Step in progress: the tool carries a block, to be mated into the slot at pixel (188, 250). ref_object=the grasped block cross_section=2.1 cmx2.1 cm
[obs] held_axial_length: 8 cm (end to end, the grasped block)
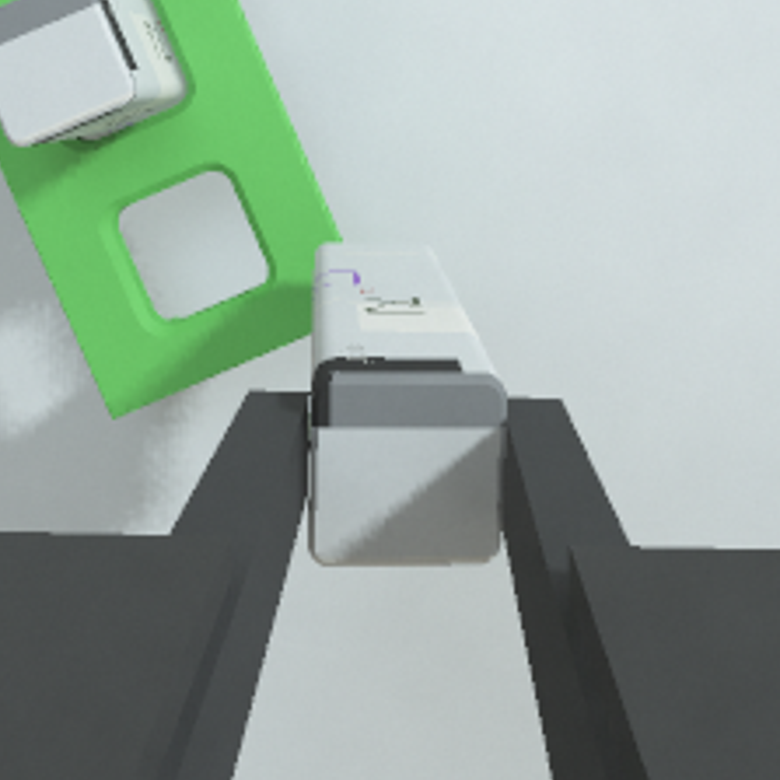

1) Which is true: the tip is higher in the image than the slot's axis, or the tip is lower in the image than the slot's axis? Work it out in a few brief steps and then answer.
Tip at [373, 301], slot at [188, 250]
Gap along the axis ≈ 9.5 mm
Pushed straight in, it lands at [375, 291]
Its miss has a component of 42.6 px toward the bottom of the picture
Scale that way ≈ 5.46 px/mm
Offset = 42.6 / 5.46 = 7.8 mm
Answer: lower

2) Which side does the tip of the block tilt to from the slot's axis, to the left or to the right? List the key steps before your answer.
Tip at [373, 301]
50 mm back along its center line: [391, 388]
If it were straight, that would be at [361, 374]
The difference has a component of 29.4 px to the right
At about 7.57 px/mm, that's 29.4 / 7.57 = 3.9 mm
Its tail end leans asin(3.9 / 50) = 4° that way, so its tip points to the left
Answer: left

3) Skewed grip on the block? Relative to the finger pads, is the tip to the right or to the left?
left

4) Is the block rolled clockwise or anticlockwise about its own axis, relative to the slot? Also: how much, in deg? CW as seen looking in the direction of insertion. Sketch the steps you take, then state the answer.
Across its tip, its midline runs from [317, 301] to [429, 302]
Matched to the slot, that would run from [321, 324] to [424, 278]
So it's rolled about 25° clockwise
Answer: clockwise, 25 degrees

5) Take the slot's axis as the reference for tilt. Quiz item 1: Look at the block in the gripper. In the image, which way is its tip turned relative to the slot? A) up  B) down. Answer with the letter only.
A
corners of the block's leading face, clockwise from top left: [318, 245], [430, 247], [427, 356], [315, 356]
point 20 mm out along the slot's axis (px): [165, 267]
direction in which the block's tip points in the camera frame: [-0.10, -0.07, 0.99]
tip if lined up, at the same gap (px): [178, 258]
